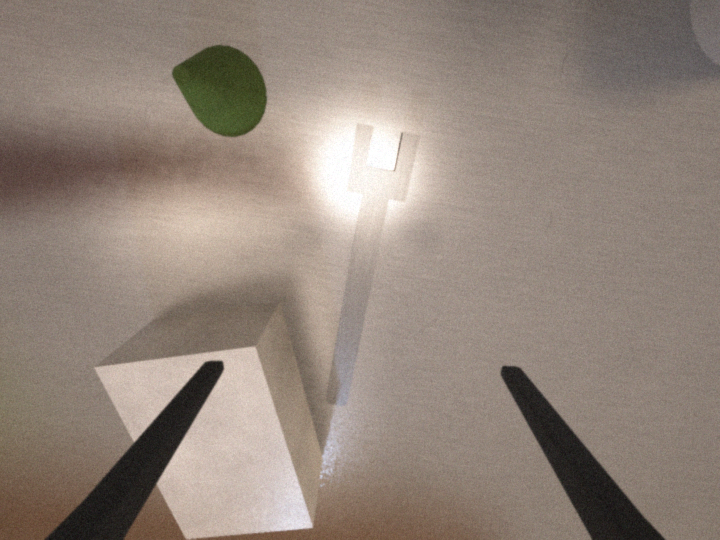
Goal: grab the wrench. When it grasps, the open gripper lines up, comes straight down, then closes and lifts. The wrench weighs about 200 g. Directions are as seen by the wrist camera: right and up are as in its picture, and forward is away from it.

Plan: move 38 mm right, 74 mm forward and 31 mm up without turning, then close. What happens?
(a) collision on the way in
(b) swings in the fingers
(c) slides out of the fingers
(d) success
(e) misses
d

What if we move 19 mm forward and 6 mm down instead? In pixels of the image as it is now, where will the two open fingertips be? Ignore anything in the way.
(243, 367) and (482, 371)

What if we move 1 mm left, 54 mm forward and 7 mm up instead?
(264, 324) and (456, 327)

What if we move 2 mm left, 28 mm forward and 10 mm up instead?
(246, 325) and (470, 329)

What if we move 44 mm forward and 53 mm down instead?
(259, 444) and (463, 449)

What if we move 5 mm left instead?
(209, 365) and (486, 370)

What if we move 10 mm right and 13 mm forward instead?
(261, 356) and (511, 360)

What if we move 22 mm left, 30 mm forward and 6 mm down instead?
(204, 358) and (425, 362)

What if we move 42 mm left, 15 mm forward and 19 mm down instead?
(139, 400) and (385, 405)
